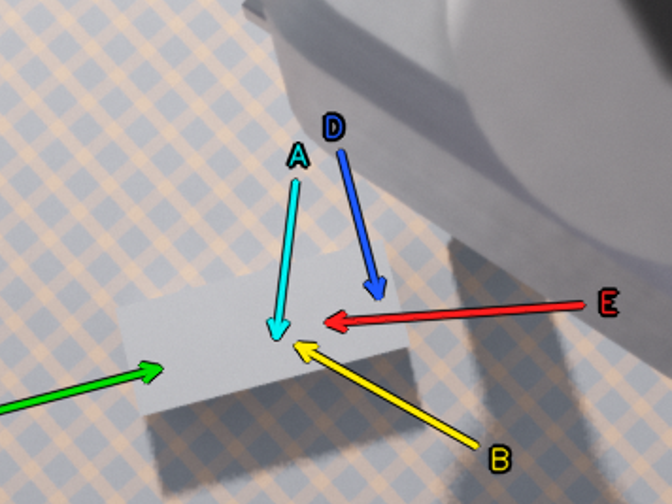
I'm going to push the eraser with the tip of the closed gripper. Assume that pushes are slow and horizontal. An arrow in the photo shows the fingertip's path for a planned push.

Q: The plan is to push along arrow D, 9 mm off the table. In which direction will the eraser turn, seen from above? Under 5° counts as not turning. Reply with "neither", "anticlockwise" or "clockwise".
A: clockwise
